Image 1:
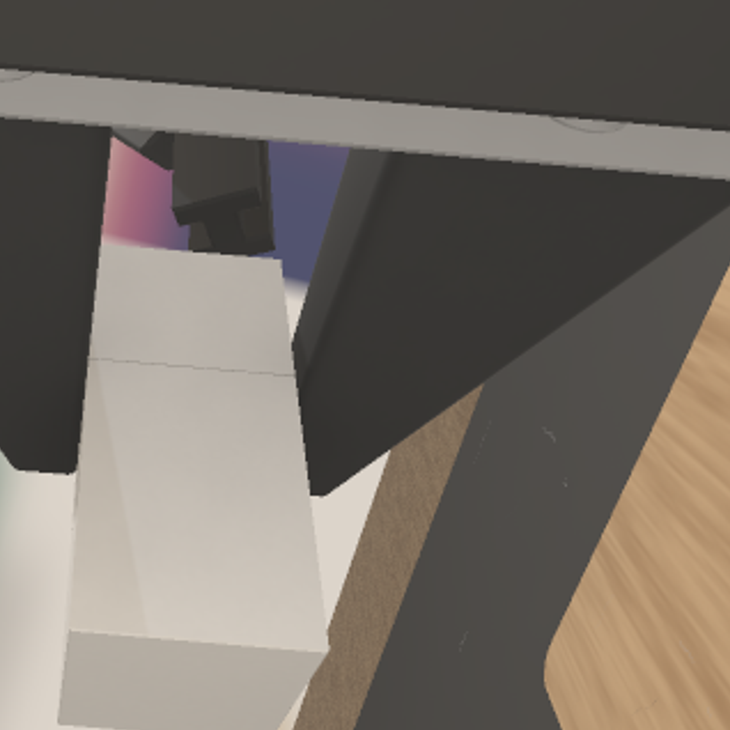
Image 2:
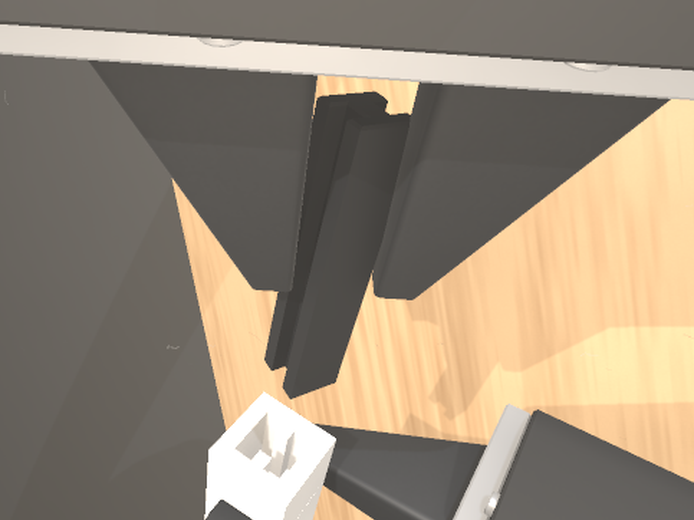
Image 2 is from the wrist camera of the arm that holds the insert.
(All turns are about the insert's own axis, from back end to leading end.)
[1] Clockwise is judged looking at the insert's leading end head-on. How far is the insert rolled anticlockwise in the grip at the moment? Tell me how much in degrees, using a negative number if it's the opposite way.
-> -31

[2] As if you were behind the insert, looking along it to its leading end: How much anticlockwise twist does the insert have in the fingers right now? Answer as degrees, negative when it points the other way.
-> 31

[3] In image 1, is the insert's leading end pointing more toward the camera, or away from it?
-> toward

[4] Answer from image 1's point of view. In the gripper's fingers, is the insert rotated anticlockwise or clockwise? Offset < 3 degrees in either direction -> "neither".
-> clockwise
